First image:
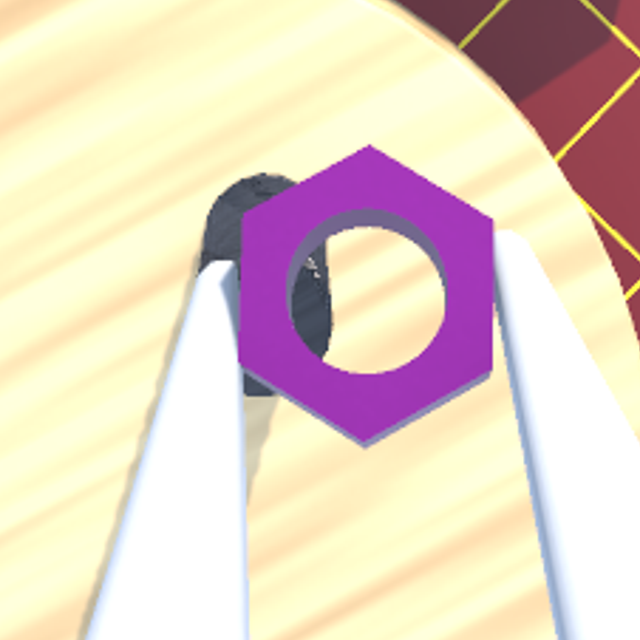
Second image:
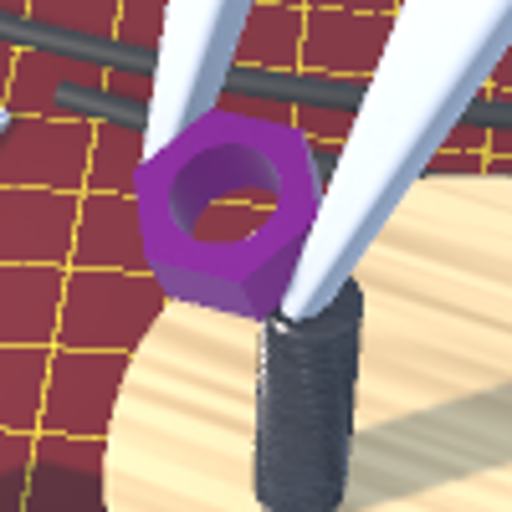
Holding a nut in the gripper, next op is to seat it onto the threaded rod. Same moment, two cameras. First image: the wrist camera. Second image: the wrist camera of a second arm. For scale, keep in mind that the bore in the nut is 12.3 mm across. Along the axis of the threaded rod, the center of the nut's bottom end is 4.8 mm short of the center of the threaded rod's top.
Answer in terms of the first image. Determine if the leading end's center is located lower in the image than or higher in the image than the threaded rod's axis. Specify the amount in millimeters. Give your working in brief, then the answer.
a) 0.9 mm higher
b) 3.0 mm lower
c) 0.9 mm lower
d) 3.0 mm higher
Leading end at (368, 305), threaded rod at (260, 327)
Gap along the axis ≈ 4.8 mm
Pushed straight on, it lands at (366, 291)
Its miss has a component of 36.3 px up in the image
Scale that way ≈ 12.2 px/mm
Offset = 36.3 / 12.2 = 3.0 mm
So: d

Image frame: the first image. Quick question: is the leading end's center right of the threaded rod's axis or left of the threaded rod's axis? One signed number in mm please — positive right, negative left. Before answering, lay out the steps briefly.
Leading end at (368, 305), threaded rod at (260, 327)
Gap along the axis ≈ 4.8 mm
Pushed straight on, it lands at (366, 291)
Its miss has a component of 105.7 px right
Scale that way ≈ 12.21 px/mm
Offset = 105.7 / 12.21 = 8.7 mm
So: 8.7

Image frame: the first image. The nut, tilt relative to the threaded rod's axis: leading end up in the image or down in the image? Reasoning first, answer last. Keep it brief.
Leading end at (368, 305)
10 mm back along its center line: (366, 290)
If it were straight, that would be at (372, 336)
The difference has a component of 43.9 px up in the image
At about 13.18 px/mm, that's 43.9 / 13.18 = 3.3 mm
Its back end leans asin(3.3 / 10) = 19° that way, so its leading end points down in the image
So: down

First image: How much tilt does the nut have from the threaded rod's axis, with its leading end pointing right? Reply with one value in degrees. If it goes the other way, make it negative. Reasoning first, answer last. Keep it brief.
Leading end at (368, 305)
10 mm back along its center line: (366, 290)
If it were straight, that would be at (372, 336)
The difference has a component of 5.5 px left
At about 13.18 px/mm, that's 5.5 / 13.18 = 0.4 mm
Its back end leans asin(0.4 / 10) = 2° that way, so its leading end points right
So: 2
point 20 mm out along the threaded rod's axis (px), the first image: (257, 394)
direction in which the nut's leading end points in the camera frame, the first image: [0.03, 0.33, 0.94]
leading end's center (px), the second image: (245, 235)
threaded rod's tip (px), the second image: (312, 297)
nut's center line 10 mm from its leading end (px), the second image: (224, 194)
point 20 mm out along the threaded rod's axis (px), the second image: (321, 175)
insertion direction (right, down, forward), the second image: [-0.01, 0.55, 0.83]
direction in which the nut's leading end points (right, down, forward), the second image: [0.23, 0.32, 0.92]
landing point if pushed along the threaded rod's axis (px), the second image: (244, 264)
